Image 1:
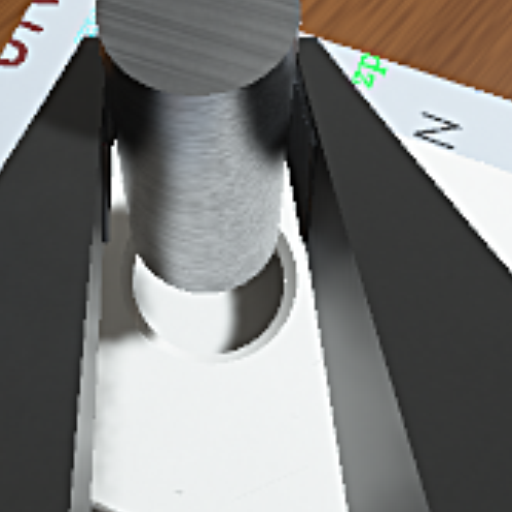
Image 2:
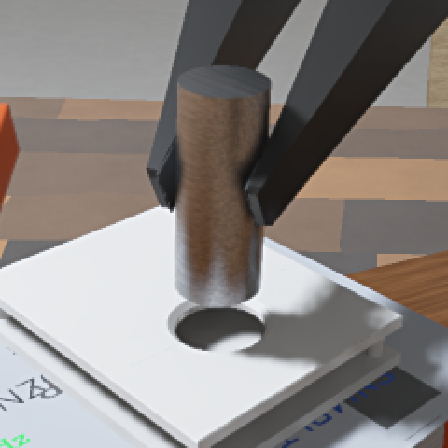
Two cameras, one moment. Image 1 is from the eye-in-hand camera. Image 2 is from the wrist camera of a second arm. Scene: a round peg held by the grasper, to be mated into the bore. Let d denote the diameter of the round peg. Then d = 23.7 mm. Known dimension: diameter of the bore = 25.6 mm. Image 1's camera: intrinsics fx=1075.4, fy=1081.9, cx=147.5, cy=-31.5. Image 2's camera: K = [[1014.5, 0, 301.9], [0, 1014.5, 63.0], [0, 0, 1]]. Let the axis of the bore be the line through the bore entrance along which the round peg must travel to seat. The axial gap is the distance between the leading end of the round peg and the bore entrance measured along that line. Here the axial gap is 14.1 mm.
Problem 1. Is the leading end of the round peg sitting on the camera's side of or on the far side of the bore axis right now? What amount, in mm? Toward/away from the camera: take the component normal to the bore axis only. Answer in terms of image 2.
Camera's side, 3 mm

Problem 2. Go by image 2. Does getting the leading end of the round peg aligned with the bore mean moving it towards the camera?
No

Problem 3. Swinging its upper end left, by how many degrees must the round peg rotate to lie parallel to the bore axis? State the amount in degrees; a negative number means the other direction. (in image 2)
2

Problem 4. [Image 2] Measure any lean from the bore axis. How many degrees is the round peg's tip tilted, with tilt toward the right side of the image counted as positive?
-2°

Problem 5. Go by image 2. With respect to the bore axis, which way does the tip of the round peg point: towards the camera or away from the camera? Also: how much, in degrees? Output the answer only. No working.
Away, 1°

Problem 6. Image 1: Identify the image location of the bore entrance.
[208, 273]

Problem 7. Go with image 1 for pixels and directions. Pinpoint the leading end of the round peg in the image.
[204, 220]

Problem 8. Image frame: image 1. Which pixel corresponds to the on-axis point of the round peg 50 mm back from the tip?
[198, 47]

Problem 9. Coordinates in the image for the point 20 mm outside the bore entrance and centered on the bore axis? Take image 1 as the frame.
[211, 223]

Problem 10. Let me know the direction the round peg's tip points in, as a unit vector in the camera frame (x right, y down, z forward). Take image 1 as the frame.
[0.06, 0.60, 0.80]

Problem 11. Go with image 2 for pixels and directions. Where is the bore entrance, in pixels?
[220, 320]

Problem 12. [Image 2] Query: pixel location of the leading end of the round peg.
[218, 282]

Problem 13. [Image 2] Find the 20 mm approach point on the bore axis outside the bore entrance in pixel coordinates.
[220, 257]

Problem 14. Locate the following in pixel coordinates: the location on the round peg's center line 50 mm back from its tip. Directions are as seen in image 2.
[223, 112]

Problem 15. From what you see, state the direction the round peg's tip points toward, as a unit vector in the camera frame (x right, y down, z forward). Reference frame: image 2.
[-0.06, 0.94, 0.33]

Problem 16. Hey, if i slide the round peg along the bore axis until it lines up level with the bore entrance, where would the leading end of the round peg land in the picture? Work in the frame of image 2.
[218, 327]

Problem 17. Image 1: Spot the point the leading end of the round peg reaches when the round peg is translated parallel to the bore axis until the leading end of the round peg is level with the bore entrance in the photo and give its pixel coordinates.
[202, 255]
